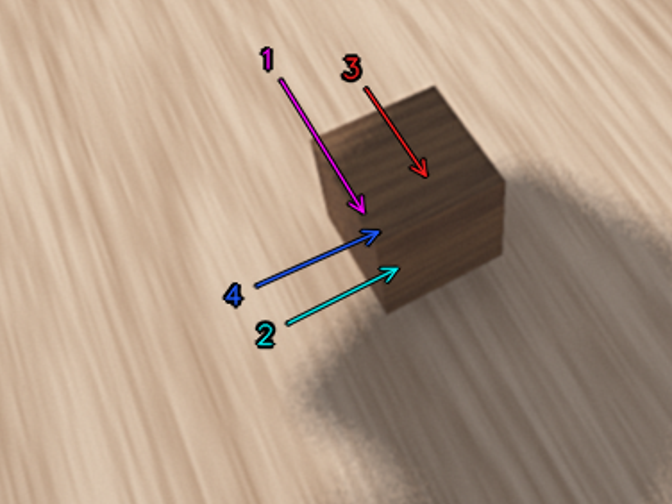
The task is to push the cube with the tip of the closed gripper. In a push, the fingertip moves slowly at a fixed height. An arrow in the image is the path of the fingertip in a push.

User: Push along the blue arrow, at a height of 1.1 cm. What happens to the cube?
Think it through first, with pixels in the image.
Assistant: The push goes from (256, 285) to (377, 232).
In the image, it goes mostly right.
The center of mass is at (410, 199). Projected to the push's height, it's at (412, 216).
The push's line passes through the center of mass.
Pushing right, through the center of mass, slides it with almost no turn.
Answer: It slides along with almost no turn.
